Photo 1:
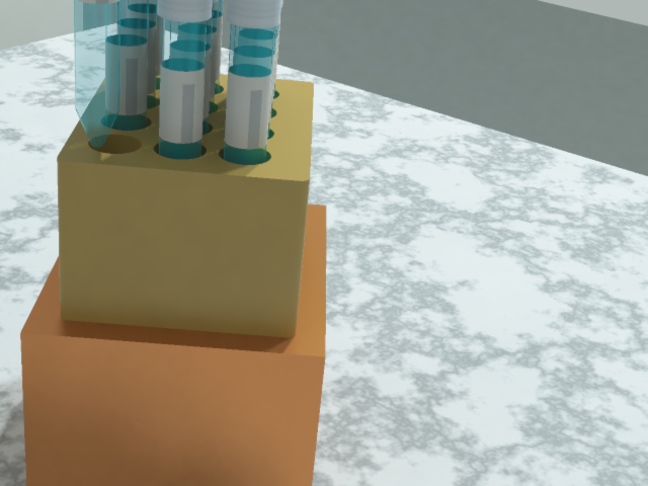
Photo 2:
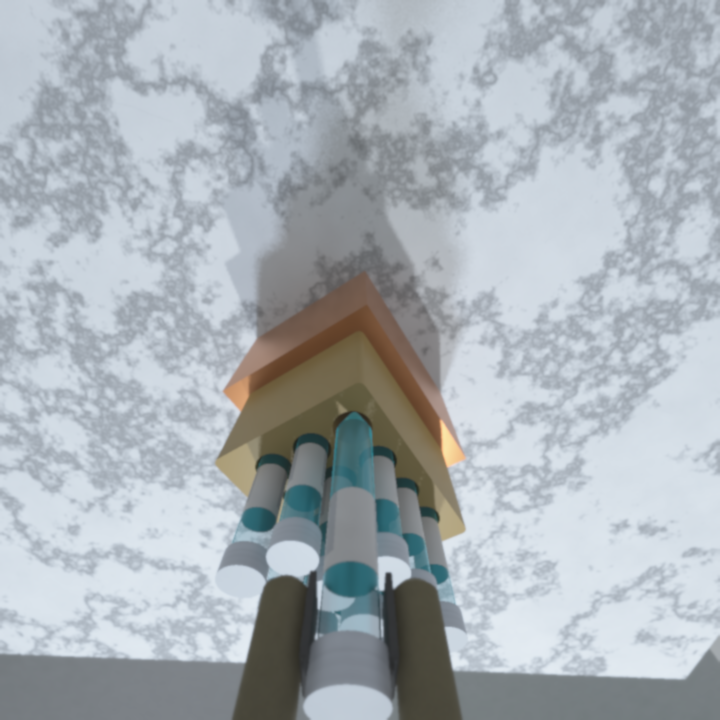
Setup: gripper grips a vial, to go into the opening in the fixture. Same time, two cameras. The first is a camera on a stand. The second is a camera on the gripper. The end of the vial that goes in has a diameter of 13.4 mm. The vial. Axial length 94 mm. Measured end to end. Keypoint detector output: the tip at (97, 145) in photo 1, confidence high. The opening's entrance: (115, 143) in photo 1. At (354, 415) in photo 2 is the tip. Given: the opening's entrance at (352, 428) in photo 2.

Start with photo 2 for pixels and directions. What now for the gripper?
Move the vial 7.1 mm to the far side. Then push it straight in.
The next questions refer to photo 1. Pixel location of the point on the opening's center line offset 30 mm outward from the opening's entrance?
(115, 51)
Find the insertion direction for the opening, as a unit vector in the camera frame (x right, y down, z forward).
[-0.09, 0.89, 0.44]
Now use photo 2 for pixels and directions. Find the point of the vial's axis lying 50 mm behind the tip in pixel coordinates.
(352, 514)
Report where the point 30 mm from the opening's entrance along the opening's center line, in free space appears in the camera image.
(351, 480)
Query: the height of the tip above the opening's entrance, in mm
1.2 mm
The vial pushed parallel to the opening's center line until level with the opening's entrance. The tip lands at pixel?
(354, 413)
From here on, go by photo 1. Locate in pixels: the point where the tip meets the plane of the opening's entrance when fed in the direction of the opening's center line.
(97, 149)
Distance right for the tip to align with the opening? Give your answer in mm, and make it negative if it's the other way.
5.4
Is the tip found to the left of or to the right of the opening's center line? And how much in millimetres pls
left, 5.4 mm
